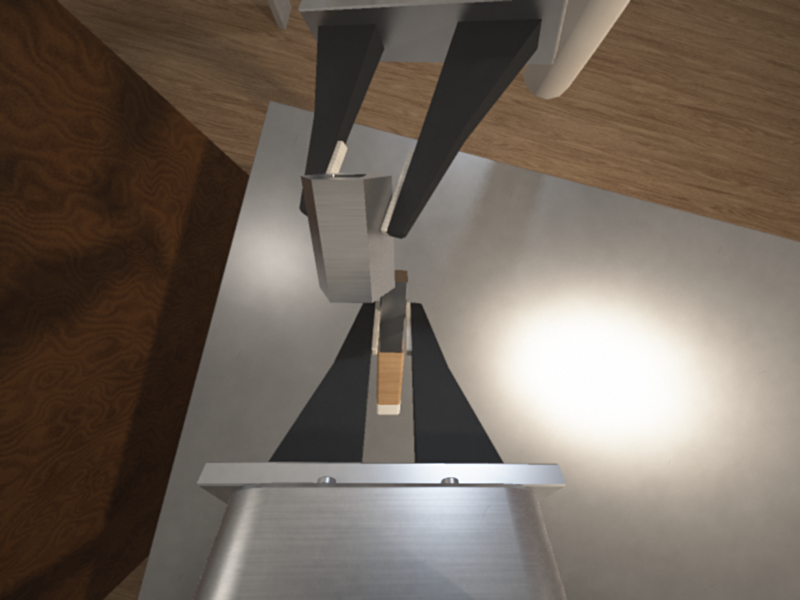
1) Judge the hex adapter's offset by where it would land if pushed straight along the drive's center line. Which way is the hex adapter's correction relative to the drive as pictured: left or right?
Right
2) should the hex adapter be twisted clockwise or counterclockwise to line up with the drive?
counterclockwise
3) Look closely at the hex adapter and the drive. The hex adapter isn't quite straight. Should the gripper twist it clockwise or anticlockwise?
anticlockwise
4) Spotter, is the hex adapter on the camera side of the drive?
Yes
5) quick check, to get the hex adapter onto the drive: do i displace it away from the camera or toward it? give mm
away from the camera, 15.5 mm
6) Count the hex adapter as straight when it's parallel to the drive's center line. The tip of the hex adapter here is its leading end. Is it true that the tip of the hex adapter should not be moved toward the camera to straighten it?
Yes
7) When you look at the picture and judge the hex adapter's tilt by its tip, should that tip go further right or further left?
The tip should go further left.
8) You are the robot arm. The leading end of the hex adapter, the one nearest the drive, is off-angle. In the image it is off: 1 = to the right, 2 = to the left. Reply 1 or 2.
1
